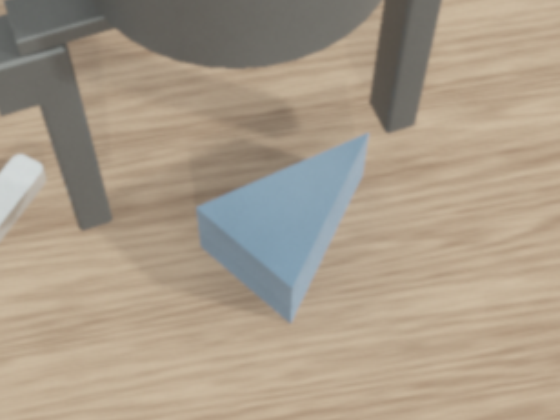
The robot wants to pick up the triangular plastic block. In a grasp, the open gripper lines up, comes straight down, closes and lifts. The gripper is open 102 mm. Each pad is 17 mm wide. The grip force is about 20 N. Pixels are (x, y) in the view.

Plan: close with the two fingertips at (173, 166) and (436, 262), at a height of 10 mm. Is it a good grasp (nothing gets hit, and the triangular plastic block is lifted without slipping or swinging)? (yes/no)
yes
